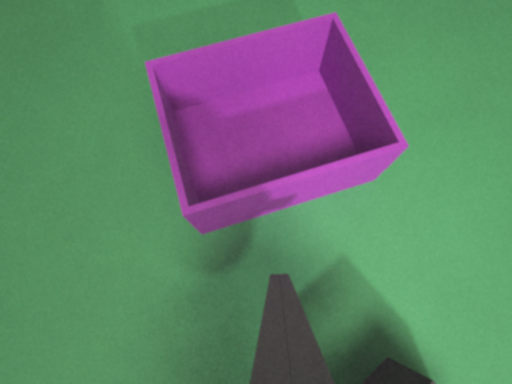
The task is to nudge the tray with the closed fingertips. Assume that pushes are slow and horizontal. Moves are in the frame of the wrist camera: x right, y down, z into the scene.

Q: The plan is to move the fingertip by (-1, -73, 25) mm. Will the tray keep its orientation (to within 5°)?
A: Yes.

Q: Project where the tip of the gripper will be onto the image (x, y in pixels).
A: (274, 144)

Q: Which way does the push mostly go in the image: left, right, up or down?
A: up

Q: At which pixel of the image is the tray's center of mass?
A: (267, 130)

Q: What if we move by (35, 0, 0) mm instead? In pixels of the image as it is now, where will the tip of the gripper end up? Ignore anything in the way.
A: (346, 276)

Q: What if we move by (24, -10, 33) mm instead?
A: (312, 246)

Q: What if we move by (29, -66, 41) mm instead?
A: (318, 159)
